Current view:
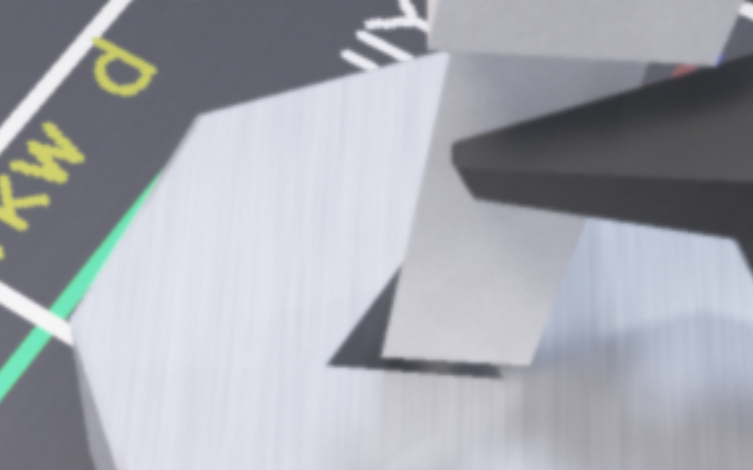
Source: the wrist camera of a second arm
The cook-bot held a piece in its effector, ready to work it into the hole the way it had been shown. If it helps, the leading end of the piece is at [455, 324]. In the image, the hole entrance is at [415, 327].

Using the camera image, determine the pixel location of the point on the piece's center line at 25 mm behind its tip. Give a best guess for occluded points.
[482, 234]
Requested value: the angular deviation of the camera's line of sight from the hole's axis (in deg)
30 degrees
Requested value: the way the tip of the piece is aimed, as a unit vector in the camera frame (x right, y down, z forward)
[0.00, 0.43, 0.90]
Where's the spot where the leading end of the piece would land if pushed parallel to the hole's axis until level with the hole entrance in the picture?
[453, 332]
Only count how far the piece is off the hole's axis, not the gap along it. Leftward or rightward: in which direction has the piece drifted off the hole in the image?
Rightward
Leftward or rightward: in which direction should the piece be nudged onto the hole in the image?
Leftward
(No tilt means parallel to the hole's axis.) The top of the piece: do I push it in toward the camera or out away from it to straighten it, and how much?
In toward the camera, 3 degrees
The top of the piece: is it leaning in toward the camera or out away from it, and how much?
Out away from the camera, 3 degrees
